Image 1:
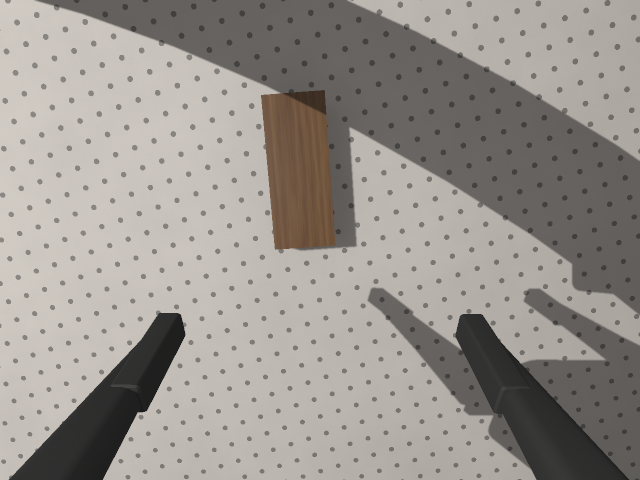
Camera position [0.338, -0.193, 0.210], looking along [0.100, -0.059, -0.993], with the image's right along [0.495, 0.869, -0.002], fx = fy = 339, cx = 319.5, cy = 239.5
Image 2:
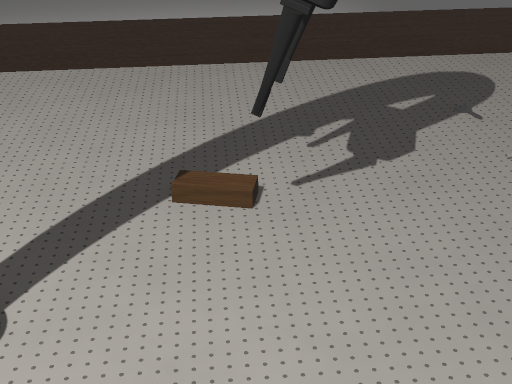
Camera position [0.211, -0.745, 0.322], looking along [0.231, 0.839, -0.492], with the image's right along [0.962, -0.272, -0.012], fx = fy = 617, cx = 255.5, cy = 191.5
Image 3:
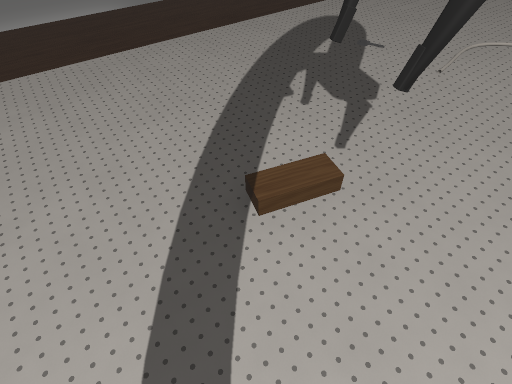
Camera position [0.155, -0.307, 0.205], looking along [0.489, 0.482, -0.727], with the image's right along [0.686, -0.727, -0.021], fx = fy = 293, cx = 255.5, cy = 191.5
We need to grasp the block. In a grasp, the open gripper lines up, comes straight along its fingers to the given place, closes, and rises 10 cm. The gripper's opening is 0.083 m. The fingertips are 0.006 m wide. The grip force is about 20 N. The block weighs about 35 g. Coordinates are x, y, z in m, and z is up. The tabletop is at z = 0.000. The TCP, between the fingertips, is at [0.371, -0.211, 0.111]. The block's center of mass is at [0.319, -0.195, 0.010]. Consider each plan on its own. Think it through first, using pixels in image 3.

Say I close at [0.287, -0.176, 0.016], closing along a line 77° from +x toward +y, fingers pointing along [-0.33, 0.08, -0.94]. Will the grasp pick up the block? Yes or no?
Open fingertips: [232, 162] and [283, 216]
Their height above the table: 0.016 m
Way in: clear.
The fingers overlap it by 0.006 m from their tips.
Width at the pads: 0.036 m
Once gripped, the pads press on it about 10° from head-on.
Weight: about 35 g
Center of mass: [293, 182]
The pads can hold that.
Answer: Yes

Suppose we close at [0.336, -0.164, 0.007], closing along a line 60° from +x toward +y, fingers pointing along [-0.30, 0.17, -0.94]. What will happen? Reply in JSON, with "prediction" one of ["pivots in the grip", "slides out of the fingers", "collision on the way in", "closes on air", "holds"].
Open fingertips: [267, 138] and [294, 189]
Their height above the table: 0.007 m
Way in: a finger hits the block at [305, 178].
Answer: {"prediction": "collision on the way in"}

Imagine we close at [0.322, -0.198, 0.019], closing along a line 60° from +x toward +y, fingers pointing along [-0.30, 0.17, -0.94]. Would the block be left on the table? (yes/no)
Open fingertips: [282, 149] and [317, 208]
Their height above the table: 0.019 m
Way in: clear.
The fingers overlap it by 0.003 m from their tips.
Width at the pads: 0.034 m
Once gripped, the pads press on it about 5° from head-on.
Weight: about 35 g
Center of mass: [293, 182]
The pads can hold that.
Answer: no

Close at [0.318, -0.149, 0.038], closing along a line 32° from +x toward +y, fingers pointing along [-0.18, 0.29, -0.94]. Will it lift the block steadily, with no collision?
Open fingertips: [246, 167] and [264, 115]
Their height above the table: 0.038 m
Way in: clear.
Between the pads: nothing. They close 0.018 m short of it.
Answer: No

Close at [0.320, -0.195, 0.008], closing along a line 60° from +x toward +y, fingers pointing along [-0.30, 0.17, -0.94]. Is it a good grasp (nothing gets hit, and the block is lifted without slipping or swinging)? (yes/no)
Open fingertips: [279, 156] and [312, 216]
Their height above the table: 0.008 m
Way in: clear.
The fingers overlap it by 0.014 m from their tips.
Width at the pads: 0.034 m
Once gripped, the pads press on it about 5° from head-on.
Weight: about 35 g
Center of mass: [293, 182]
The pads can hold that.
Answer: yes

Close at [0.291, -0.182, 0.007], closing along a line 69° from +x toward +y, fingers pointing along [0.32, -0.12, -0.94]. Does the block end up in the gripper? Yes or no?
Open fingertips: [244, 167] and [285, 226]
Their height above the table: 0.007 m
Way in: clear.
The fingers overlap it by 0.015 m from their tips.
Width at the pads: 0.035 m
Once gripped, the pads press on it about 5° from head-on.
Weight: about 35 g
Center of mass: [293, 182]
The pads can hold that.
Answer: Yes
